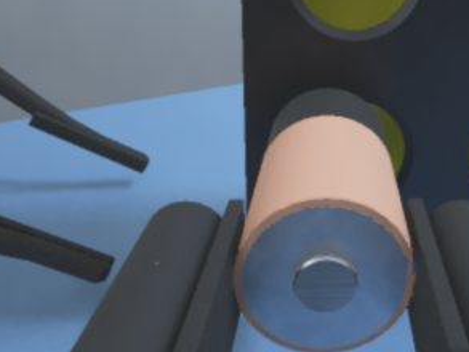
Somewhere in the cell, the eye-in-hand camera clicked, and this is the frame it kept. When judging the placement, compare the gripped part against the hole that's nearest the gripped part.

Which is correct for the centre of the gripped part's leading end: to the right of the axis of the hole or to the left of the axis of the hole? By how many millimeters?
left, 4.6 mm

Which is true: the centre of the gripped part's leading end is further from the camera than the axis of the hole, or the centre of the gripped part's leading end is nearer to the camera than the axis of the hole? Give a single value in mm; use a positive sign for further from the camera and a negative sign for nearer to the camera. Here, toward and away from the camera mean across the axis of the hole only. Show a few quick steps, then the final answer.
Leading end at (327, 141), hole at (351, 156)
Gap along the axis ≈ 1.8 mm
Pushed straight in, it lands at (327, 138)
Its miss has a component of 22.2 px nearer to the camera
Scale that way ≈ 3.96 px/mm
Offset = 22.2 / 3.96 = 5.6 mm
=> -5.6
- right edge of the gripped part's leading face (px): (383, 130)
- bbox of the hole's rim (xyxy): [294, 103, 405, 206]
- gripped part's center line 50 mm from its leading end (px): (325, 280)
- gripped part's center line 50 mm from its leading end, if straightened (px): (349, 271)
